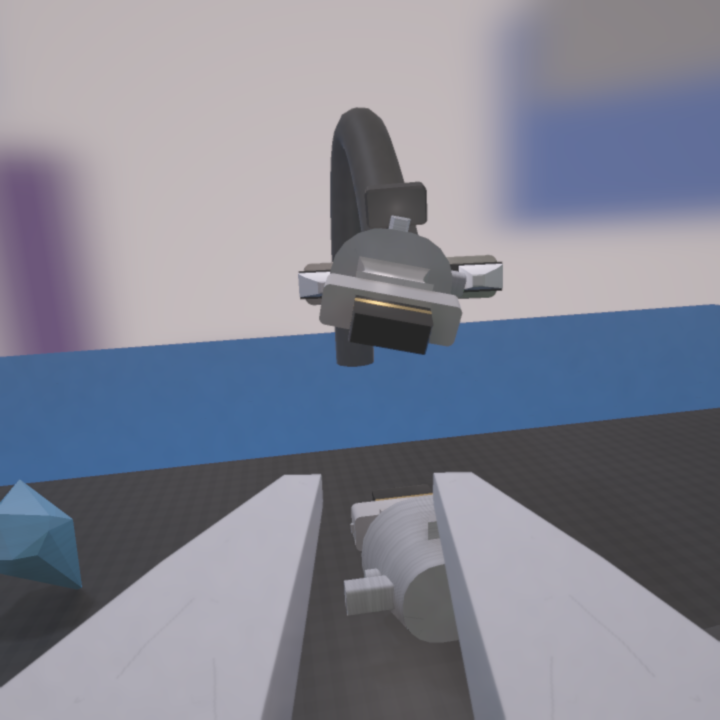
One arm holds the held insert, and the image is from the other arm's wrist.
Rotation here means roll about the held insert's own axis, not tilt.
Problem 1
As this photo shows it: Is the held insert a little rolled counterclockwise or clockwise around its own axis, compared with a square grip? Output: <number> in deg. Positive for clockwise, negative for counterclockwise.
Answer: 13
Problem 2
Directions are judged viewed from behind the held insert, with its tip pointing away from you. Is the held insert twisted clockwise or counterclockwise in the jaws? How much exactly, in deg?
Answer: Counterclockwise, 13°
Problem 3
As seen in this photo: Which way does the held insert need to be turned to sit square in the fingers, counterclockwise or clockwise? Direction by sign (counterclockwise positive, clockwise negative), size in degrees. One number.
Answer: 13
